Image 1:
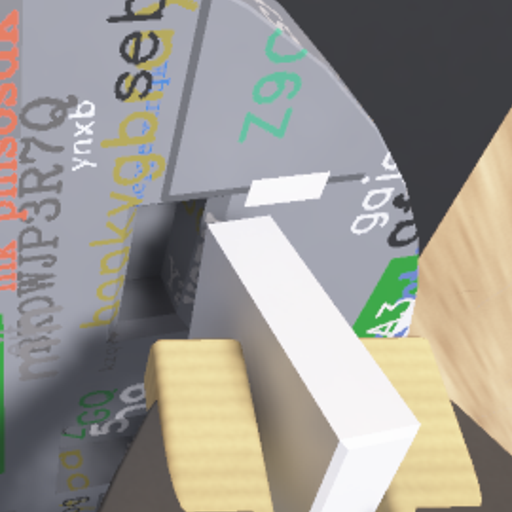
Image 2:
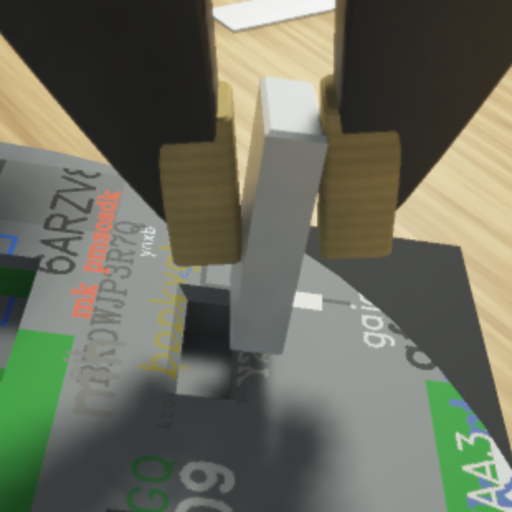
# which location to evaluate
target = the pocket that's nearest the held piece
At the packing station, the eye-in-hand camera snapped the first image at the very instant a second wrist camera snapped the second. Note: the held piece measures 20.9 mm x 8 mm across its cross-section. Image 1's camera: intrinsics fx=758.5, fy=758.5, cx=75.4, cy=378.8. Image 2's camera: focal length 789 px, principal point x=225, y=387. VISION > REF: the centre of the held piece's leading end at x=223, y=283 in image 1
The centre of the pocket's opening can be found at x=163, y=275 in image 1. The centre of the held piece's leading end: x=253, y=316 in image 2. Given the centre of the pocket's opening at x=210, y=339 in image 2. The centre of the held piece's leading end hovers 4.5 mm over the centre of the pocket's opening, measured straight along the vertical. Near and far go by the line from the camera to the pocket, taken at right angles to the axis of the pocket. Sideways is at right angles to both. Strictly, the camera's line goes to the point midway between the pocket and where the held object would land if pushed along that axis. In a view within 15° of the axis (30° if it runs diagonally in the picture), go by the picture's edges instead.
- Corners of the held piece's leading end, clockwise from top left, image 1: x=209, y=225, x=260, y=217, x=234, y=334, x=190, y=341
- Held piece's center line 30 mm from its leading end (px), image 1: x=329, y=465
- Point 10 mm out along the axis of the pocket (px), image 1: x=187, y=332
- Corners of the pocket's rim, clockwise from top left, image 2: x=188, y=291, x=240, y=298, x=235, y=391, x=177, y=384
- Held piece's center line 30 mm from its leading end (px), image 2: x=286, y=139
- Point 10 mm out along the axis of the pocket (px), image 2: x=218, y=293
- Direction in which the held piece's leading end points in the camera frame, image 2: [-0.13, 0.76, 0.63]
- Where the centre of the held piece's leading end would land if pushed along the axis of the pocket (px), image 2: x=249, y=336
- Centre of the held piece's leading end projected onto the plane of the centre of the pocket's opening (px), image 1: x=211, y=259

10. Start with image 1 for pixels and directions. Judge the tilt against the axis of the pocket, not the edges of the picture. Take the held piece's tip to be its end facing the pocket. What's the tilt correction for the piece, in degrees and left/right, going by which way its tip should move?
3° right

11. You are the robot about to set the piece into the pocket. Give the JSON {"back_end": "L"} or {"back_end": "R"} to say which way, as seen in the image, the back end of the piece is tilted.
{"back_end": "R"}

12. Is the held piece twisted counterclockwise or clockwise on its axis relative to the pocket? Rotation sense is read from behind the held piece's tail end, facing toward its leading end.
Counterclockwise

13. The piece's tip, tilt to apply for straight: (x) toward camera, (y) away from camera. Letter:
x

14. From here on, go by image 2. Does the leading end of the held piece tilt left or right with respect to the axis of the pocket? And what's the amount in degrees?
Right, 1°

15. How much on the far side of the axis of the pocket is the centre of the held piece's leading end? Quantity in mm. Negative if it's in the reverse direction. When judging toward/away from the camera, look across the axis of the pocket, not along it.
2.4

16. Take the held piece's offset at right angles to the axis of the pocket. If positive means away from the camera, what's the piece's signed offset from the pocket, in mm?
+2.4 mm
